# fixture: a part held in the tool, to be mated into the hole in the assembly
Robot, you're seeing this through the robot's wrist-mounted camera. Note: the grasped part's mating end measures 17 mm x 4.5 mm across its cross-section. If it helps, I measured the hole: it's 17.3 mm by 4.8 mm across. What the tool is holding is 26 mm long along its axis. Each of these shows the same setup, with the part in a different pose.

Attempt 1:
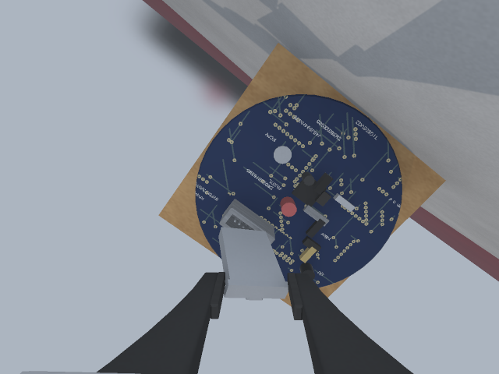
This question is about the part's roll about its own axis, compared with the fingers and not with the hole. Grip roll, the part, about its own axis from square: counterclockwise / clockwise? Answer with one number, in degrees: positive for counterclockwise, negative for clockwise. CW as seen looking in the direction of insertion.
-16

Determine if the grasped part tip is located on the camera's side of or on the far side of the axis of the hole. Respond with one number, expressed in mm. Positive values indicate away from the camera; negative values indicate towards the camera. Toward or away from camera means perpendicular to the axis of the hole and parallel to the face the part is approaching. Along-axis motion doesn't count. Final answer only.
-0.4

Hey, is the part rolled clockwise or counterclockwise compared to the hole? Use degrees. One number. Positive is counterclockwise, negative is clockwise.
+22

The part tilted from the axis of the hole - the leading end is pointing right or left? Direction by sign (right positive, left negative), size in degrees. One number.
-17
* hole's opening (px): (247, 231)
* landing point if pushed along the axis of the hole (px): (242, 230)

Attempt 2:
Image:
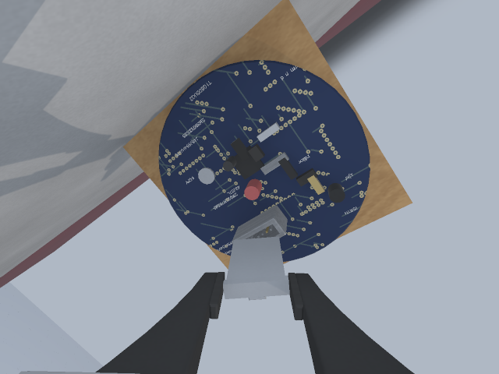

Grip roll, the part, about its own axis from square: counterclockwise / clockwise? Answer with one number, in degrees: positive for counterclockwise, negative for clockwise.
+6

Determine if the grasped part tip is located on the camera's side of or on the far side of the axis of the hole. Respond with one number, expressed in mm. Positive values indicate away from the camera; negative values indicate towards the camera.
0.0

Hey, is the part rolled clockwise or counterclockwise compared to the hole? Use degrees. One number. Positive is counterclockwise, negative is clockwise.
-30

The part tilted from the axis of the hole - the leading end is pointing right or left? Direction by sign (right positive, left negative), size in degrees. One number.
-7
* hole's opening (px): (257, 238)
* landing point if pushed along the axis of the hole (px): (257, 238)

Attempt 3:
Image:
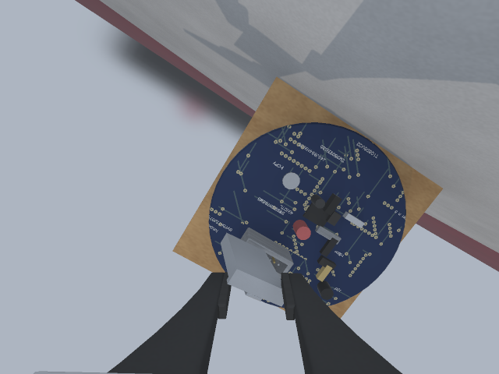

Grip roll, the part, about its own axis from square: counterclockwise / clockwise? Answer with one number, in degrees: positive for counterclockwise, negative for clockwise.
-32

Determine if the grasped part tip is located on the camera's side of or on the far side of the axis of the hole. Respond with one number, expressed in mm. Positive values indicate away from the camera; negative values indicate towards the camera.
-7.0

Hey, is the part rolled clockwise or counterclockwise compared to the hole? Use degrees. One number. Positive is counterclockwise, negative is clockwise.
0

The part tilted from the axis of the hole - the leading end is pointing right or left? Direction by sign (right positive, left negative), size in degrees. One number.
-11
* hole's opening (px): (266, 259)
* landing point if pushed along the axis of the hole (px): (242, 244)

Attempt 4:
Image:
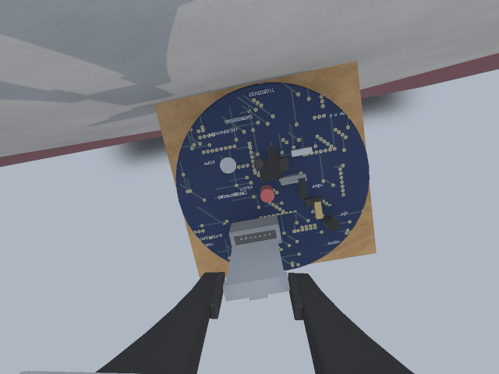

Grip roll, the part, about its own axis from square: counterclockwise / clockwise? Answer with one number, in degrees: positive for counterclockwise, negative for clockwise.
+11

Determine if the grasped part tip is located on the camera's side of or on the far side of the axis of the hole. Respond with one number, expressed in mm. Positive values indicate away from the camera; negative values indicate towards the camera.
0.0

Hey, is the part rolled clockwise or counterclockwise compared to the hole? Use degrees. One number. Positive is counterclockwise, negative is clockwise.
0

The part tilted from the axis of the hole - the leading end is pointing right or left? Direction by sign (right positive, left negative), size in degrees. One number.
0
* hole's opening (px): (255, 238)
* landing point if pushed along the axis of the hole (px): (255, 238)
